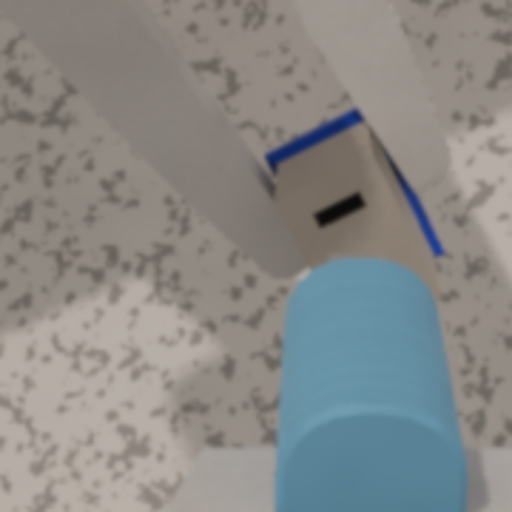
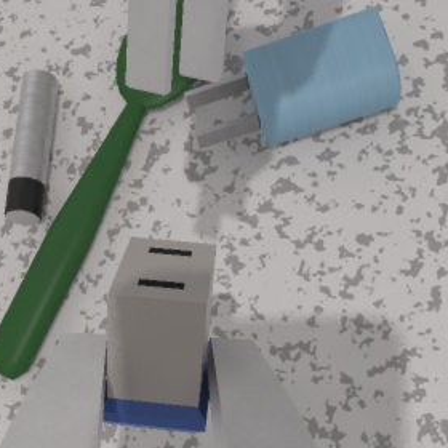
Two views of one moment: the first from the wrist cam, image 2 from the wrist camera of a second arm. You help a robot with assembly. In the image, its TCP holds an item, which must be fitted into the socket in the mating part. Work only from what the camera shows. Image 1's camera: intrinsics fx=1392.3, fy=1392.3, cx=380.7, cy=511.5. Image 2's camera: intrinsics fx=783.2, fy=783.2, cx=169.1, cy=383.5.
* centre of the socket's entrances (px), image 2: (166,267)
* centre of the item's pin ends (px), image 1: (356,309)
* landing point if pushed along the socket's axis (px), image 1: (351,234)
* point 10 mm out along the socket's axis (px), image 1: (362,274)
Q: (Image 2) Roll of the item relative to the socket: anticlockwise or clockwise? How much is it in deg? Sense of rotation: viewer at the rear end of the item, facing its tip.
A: clockwise, 28.2°
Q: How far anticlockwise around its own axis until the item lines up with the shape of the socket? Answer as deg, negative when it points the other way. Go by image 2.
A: 28.2
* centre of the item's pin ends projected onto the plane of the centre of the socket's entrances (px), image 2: (165,273)
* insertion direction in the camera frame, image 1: [-0.04, -0.49, 0.87]
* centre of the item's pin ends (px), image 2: (174,84)
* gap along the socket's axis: 28.5 mm
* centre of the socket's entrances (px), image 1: (360,250)
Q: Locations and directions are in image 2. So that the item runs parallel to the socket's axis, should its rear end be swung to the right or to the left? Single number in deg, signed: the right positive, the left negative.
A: -0.8
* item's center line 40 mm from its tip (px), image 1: (365,468)
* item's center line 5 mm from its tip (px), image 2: (177,45)
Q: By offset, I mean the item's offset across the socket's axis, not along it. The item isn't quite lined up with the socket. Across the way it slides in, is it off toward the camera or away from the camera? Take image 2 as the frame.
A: toward
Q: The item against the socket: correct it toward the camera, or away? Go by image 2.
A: away
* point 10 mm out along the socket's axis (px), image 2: (169,207)
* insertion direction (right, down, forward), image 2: [-0.05, 0.84, 0.54]
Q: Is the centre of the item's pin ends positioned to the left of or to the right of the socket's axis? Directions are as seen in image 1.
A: left
